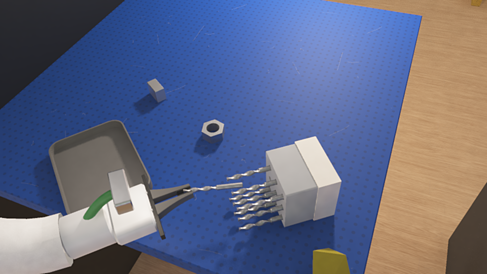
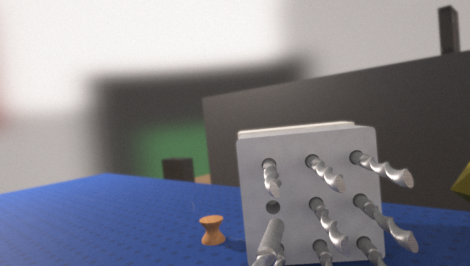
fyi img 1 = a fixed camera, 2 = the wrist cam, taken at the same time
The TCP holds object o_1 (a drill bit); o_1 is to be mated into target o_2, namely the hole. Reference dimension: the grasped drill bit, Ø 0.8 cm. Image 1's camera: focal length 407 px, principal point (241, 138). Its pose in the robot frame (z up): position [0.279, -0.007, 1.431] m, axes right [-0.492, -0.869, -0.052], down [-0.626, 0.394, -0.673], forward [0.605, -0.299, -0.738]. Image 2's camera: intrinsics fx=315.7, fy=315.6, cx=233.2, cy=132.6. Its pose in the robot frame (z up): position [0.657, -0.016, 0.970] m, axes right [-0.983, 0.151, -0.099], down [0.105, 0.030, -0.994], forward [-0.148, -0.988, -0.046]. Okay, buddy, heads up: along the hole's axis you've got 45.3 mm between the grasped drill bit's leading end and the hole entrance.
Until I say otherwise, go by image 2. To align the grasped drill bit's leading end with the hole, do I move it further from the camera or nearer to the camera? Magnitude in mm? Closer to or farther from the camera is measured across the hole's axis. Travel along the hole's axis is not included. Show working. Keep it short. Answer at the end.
Image 2: leading end at (276, 225), hole at (273, 207)
Image 1: leading end at (242, 184), hole at (270, 178)
Let g be the gap along the axis, d the offset away from image 2's camera, and s the offset to the right in image 2
s ≈ 0.4 mm
In image 2 it looks 9.1 mm out along the axis: 0.28 g + 0.96 d = 9.1
In image 1 it looks 43.8 mm out along the axis: 0.98 g + 0.15 d - 0.12 s = 43.8
Solving: g = 45.3 mm, d = -3.7 mm
Answer: Further, 3.7 mm

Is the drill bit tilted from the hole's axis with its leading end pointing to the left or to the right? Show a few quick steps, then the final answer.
Leading end at (276, 225)
30 mm back along its center line: (269, 247)
If it were straight, that would be at (281, 250)
The difference has a component of 10.8 px to the left
At about 2.41 px/mm, that's 10.8 / 2.41 = 4.5 mm
Its tail end leans asin(4.5 / 30) = 9° that way, so its leading end points to the right
Answer: Right

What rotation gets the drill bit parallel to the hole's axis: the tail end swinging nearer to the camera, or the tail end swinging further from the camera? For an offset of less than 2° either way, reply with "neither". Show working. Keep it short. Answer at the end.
Leading end at (276, 225)
30 mm back along its center line: (269, 247)
If it were straight, that would be at (281, 250)
The difference has a component of 4.3 px nearer to the camera
At about 2.37 px/mm, that's 4.3 / 2.37 = 1.8 mm
Its tail end leans asin(1.8 / 30) = 3° that way, so its leading end points further from the camera
Answer: Further
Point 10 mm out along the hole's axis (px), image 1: (264, 180)
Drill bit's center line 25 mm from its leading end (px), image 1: (226, 186)
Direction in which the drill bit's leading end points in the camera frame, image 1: [0.99, -0.10, 0.09]
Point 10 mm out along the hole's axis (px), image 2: (273, 211)
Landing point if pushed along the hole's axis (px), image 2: (272, 201)
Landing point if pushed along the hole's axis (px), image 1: (270, 177)

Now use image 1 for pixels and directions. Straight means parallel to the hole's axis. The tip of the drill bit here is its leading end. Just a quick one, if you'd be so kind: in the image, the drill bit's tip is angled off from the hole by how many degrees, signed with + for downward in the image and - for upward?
+9°

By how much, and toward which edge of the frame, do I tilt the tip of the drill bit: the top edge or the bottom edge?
9° toward the top edge
